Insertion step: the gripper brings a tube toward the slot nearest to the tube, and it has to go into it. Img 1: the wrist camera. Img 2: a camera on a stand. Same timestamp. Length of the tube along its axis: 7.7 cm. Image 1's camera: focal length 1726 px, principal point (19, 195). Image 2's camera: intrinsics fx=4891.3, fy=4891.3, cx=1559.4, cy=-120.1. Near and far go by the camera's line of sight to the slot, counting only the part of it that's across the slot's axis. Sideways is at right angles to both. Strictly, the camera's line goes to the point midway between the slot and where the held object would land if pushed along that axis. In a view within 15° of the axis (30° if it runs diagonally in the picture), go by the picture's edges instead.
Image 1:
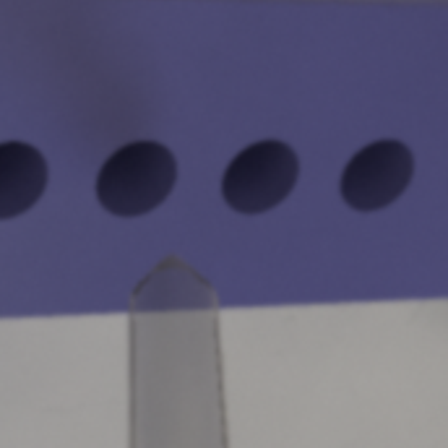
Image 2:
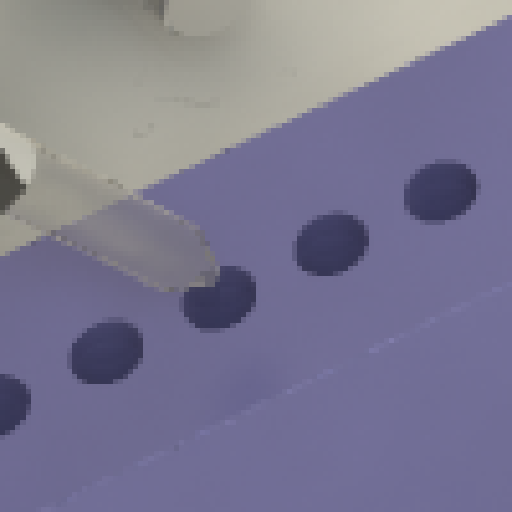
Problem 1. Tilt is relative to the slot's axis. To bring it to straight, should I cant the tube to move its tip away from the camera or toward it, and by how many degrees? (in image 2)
Tip toward the camera, 3°
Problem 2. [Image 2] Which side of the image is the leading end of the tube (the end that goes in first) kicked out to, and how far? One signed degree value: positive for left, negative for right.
-22°
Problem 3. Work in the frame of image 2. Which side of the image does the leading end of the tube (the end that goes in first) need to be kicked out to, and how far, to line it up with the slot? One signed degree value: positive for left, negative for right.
22°
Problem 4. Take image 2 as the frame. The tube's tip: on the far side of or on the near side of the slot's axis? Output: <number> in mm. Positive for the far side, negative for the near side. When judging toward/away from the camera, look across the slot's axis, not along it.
-3.9
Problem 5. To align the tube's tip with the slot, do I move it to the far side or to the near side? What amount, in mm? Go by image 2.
3.9 mm to the far side
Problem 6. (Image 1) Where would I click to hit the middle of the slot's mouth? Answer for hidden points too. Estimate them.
(136, 179)
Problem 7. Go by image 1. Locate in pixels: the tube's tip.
(172, 262)
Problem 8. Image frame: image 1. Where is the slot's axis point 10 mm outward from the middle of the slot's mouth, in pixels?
(176, 230)
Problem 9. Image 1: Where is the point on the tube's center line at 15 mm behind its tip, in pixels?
(175, 354)
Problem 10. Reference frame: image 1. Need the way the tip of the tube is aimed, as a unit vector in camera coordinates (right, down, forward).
[0.06, -0.51, 0.86]
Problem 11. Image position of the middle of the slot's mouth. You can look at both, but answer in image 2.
(219, 298)
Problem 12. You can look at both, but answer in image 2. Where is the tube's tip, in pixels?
(213, 275)
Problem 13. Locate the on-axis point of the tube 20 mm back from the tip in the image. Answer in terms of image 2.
(108, 222)
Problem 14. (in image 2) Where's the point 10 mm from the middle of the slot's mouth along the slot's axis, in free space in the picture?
(195, 251)
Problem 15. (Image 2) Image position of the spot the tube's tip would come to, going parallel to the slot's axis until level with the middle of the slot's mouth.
(235, 319)
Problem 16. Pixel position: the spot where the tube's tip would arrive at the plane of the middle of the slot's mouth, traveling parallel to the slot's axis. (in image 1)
(134, 212)
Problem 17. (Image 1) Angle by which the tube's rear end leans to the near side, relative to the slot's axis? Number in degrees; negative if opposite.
13
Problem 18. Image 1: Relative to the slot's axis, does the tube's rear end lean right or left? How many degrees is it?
18° left
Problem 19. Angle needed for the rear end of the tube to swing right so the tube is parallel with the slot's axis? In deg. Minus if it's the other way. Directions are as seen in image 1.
18
